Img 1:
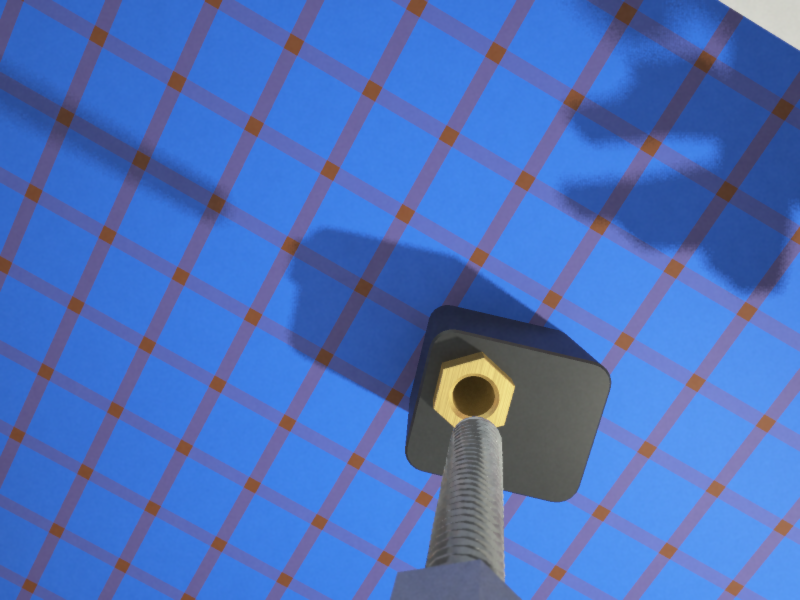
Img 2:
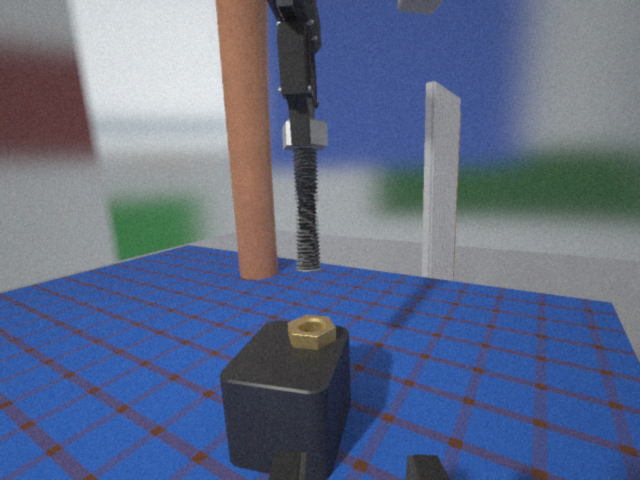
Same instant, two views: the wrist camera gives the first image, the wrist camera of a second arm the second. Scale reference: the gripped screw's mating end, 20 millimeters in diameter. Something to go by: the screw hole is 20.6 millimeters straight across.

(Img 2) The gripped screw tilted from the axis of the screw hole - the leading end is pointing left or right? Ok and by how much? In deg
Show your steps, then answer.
Leading end at (308, 269)
50 mm back along its center line: (306, 206)
If it were straight, that would be at (305, 207)
The difference has a component of 1.4 px right
At about 1.3 px/mm, that's 1.4 / 1.3 = 1.1 mm
Its back end leans asin(1.1 / 50) = 1° that way, so its leading end points left
Answer: left, 1°
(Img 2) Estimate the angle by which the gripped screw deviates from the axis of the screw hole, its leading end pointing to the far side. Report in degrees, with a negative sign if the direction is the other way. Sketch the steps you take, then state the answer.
If it were straight, the gripped screw would be seen about 73° from end-on
It's seen about 80° from end-on
Its back end leans 80 - 73 = 7° to the far side, so its leading end points to the near side
Answer: -7
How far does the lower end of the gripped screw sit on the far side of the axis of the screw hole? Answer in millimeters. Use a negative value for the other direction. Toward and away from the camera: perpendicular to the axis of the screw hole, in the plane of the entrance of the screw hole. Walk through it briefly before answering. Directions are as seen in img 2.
Img 2: leading end at (308, 269), screw hole at (311, 324)
Img 1: leading end at (476, 439), screw hole at (473, 397)
Let g be the gap along the axis, d the offset away from img 2's camera, and s the offset to the right in img 2
s ≈ 0.4 mm
In img 2 it looks 42.3 mm out along the axis: 0.9 g + 0.44 d = 42.3
In img 1 it looks -3.1 mm across the axis (right is positive): -0.99 d + 0.17 s = -3.1
Solving: g = 45.4 mm, d = 3.2 mm
Answer: +3.2
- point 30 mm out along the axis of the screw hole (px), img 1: (480, 423)
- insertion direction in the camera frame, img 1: [0.05, -0.17, 0.98]
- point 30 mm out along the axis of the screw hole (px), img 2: (309, 289)
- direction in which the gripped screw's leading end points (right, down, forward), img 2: [0.03, 1.00, 0.09]
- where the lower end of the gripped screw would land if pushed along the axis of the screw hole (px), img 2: (311, 322)
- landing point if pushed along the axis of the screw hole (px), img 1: (467, 397)
